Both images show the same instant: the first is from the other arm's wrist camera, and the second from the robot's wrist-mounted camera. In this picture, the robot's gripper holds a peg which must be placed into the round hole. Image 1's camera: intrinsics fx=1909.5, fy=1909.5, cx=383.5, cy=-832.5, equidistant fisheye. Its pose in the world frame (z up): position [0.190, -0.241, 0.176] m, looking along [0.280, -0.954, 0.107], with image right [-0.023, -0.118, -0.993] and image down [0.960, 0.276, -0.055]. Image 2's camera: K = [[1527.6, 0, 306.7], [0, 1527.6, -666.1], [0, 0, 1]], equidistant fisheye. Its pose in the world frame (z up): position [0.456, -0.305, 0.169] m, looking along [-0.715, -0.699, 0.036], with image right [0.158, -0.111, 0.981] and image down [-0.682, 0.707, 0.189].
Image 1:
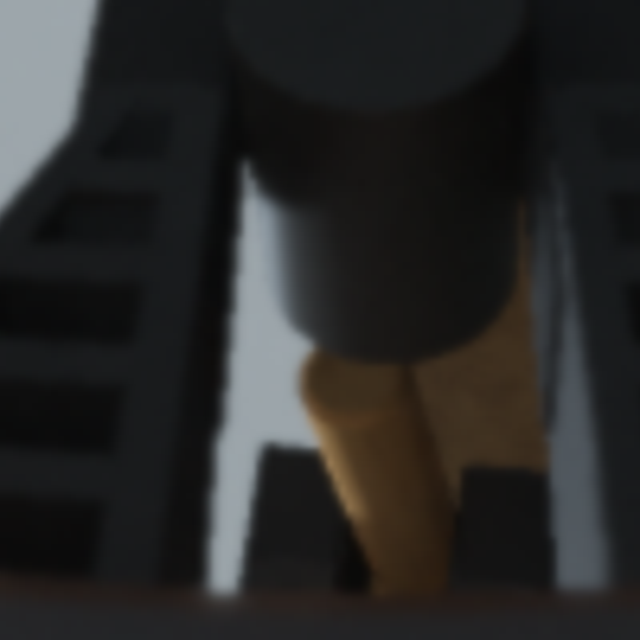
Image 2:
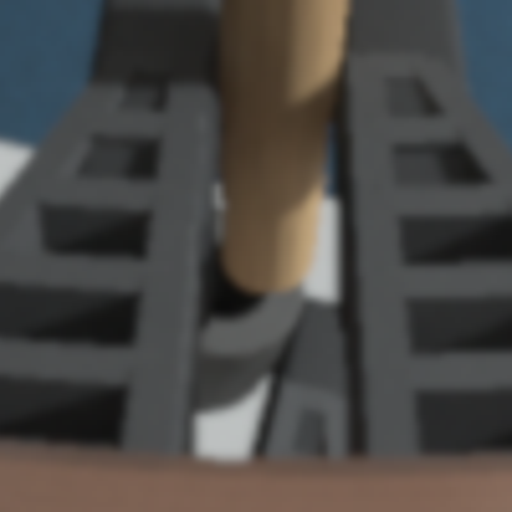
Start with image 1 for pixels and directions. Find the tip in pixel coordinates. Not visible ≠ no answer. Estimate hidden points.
(352, 373)

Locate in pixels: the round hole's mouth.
(392, 263)

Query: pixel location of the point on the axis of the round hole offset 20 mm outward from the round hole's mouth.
(401, 396)

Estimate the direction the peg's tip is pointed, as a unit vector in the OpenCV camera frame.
[-0.14, -0.88, -0.45]

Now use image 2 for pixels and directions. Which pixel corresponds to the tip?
(268, 255)

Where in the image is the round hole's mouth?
(222, 279)

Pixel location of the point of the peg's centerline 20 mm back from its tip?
(273, 171)

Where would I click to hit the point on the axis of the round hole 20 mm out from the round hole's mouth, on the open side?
(242, 218)

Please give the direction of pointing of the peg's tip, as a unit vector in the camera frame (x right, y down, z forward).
[-0.04, 0.83, 0.56]

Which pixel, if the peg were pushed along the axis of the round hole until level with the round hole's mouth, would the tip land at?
(252, 296)

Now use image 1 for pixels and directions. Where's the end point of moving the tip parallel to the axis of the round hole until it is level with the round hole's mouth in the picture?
(343, 276)

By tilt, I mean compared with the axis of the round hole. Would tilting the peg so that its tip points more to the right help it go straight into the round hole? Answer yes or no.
yes

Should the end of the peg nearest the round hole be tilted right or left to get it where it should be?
right

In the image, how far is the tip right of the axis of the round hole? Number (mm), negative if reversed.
-3

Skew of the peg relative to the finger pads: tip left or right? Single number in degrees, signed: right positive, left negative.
1

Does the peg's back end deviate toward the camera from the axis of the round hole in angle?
No

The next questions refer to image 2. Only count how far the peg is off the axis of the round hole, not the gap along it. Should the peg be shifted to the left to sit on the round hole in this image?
Yes

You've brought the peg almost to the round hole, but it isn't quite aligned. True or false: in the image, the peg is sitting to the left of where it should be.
False
